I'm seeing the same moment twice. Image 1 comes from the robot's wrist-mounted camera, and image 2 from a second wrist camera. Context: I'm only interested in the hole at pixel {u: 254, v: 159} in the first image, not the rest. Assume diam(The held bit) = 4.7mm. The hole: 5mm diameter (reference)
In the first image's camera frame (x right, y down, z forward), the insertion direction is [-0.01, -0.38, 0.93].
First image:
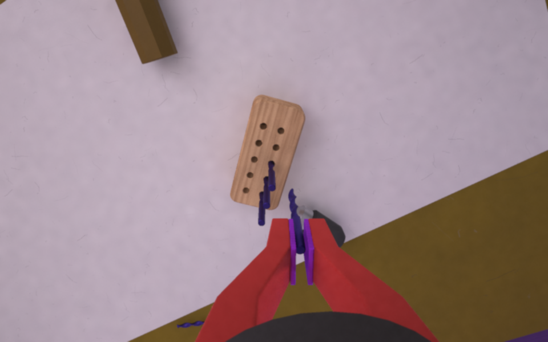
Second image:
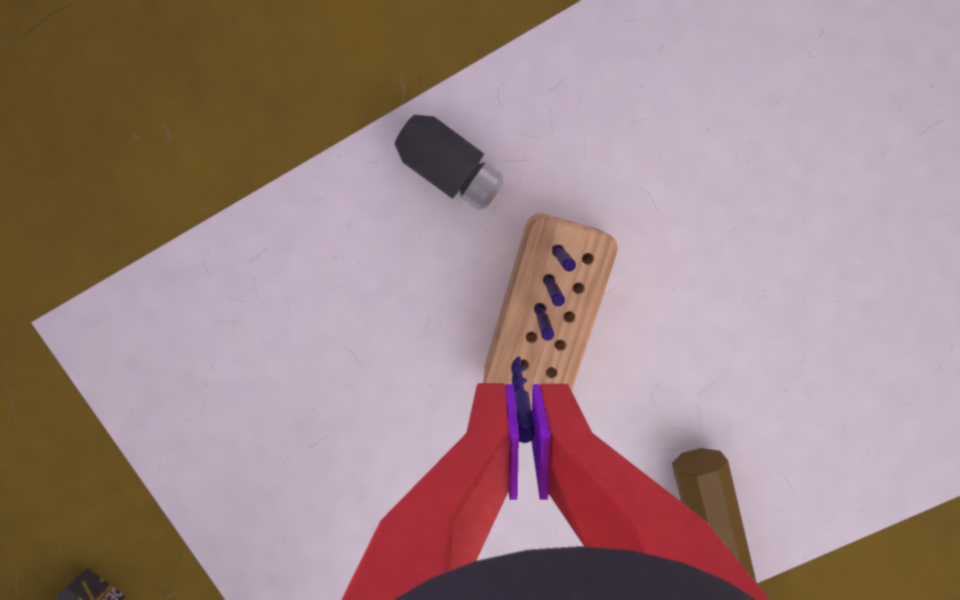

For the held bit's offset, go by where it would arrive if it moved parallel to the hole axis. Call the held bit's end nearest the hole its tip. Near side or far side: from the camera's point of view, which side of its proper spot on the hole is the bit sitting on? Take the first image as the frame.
Near side

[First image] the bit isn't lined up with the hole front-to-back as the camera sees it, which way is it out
forward, toward the camera
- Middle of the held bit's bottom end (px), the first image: (291, 191)
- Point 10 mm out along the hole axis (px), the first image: (253, 164)
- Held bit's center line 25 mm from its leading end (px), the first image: (294, 212)
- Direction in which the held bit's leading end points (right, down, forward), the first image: [-0.01, -0.38, 0.93]
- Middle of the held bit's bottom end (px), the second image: (517, 362)
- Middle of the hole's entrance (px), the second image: (569, 317)
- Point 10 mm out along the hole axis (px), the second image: (571, 322)
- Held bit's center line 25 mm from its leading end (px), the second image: (520, 388)
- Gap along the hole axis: 61.2 mm
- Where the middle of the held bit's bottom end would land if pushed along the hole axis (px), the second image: (513, 320)
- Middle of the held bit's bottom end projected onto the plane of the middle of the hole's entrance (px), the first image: (286, 157)
